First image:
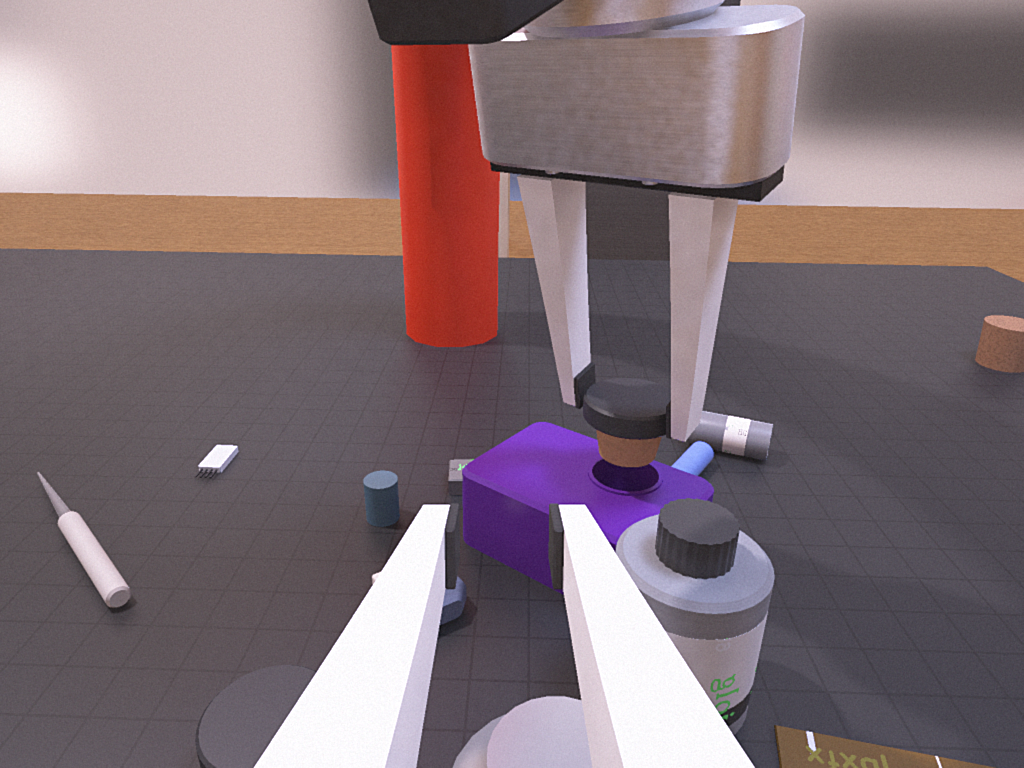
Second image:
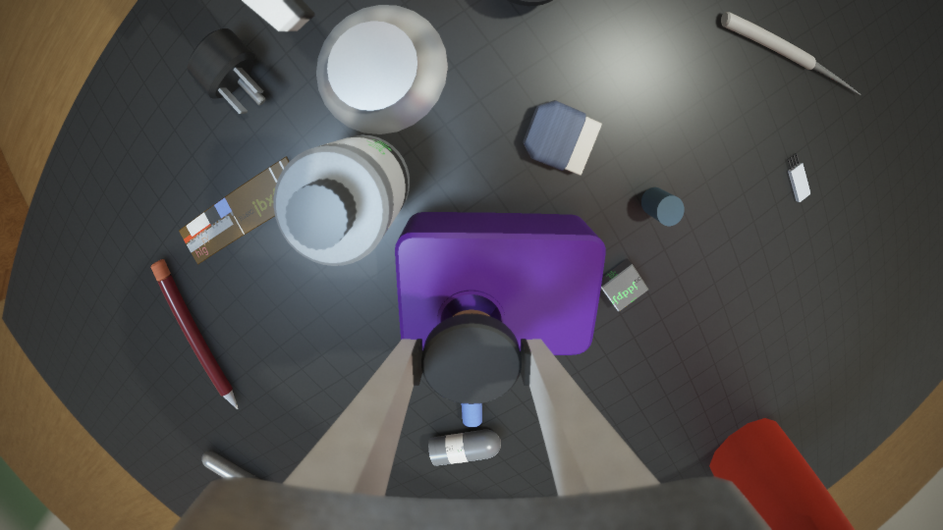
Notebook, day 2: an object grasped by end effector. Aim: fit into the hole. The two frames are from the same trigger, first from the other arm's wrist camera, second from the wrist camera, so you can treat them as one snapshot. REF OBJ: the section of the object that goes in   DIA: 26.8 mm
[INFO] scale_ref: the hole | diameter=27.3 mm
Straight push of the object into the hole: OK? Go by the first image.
Yes. It's lined up and straight, so push it straight in.
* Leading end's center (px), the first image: [626, 452]
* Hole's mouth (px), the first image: [625, 473]
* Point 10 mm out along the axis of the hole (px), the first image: [627, 451]
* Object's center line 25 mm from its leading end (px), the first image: [632, 396]
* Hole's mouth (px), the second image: [471, 321]
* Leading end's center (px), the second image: [471, 333]
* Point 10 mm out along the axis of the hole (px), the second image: [471, 333]
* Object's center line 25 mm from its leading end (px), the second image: [471, 367]
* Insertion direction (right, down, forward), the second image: [0.00, -0.37, 0.93]
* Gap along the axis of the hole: 9.6 mm
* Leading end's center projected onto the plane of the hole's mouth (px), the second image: [471, 322]
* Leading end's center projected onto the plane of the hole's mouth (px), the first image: [625, 472]
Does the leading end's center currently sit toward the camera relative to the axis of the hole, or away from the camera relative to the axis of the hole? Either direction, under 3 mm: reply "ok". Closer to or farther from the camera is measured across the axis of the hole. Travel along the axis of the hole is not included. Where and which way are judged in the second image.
ok
